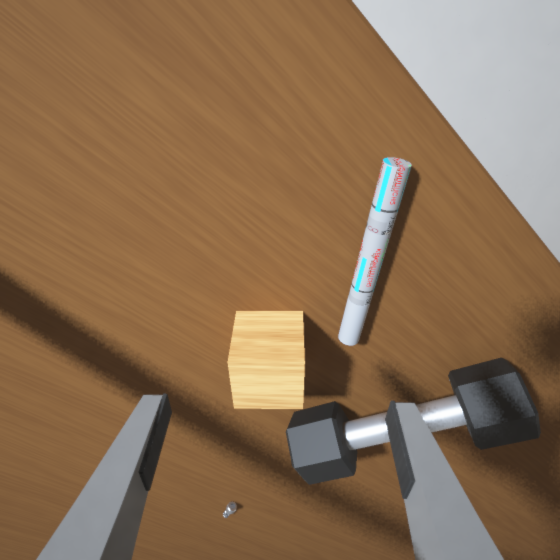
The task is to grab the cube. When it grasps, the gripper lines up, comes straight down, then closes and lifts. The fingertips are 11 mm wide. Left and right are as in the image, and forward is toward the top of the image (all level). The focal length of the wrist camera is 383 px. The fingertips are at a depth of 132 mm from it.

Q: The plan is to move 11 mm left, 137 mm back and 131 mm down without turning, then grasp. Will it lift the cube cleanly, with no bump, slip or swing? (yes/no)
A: yes

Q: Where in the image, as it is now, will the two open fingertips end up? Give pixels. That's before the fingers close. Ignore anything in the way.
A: (225, 368) and (315, 371)

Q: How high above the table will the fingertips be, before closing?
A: 12 mm

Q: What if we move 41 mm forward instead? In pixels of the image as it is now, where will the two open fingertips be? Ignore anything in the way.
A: (145, 314) and (411, 322)

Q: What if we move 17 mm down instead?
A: (181, 364) and (378, 370)

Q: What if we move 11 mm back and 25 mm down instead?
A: (189, 367) and (370, 373)

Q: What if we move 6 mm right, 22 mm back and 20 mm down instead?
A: (204, 393) and (382, 399)
